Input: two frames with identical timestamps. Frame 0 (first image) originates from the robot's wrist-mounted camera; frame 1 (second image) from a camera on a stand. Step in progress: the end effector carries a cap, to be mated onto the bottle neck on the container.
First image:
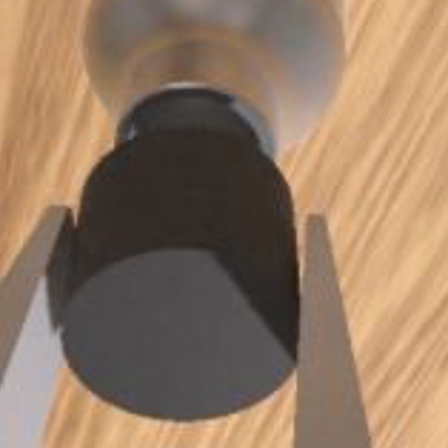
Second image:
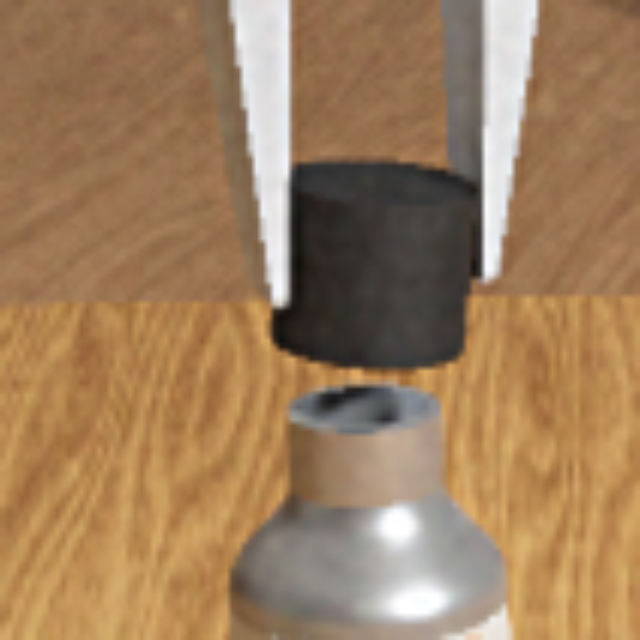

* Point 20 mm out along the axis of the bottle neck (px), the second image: [361, 287]
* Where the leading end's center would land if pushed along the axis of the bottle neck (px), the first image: [196, 168]
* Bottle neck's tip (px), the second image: [363, 405]

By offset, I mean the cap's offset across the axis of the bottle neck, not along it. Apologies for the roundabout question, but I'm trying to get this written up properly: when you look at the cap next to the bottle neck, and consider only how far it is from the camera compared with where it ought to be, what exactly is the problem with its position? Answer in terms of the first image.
It's too far from the camera

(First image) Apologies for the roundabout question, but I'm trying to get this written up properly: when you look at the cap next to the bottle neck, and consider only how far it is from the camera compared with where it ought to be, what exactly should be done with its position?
Move it closer to the camera
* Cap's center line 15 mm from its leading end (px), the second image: [374, 252]
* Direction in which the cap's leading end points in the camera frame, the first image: [-0.07, -0.63, 0.77]
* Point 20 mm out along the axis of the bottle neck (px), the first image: [180, 236]
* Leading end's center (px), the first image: [187, 213]
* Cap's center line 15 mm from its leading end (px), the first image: [185, 281]

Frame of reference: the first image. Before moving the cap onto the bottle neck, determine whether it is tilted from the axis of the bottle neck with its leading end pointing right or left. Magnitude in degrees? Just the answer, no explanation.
Left, 5°

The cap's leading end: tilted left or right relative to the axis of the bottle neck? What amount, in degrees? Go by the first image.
Left, 5°
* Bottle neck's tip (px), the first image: [195, 153]
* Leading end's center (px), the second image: [367, 343]
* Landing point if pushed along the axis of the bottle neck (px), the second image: [368, 411]

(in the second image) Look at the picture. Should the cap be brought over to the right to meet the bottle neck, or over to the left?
left

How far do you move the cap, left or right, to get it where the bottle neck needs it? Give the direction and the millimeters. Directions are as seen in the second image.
0.8 mm left

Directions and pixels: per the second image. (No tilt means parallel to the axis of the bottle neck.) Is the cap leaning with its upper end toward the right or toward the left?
Its upper end is leaning toward the right.

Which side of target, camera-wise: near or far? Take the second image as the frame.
Near.
